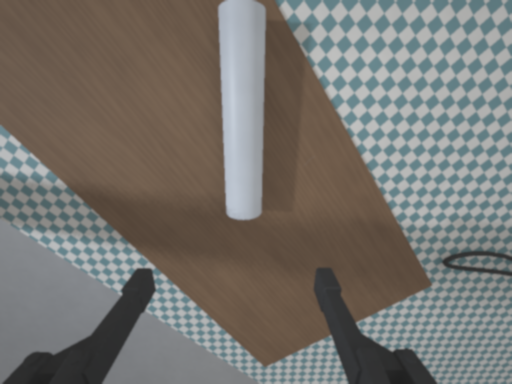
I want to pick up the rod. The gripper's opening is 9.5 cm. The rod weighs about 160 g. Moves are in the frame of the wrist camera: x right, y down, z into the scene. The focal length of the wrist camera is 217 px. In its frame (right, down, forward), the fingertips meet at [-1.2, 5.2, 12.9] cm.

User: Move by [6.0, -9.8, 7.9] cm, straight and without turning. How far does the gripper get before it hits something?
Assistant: About 11.2 cm
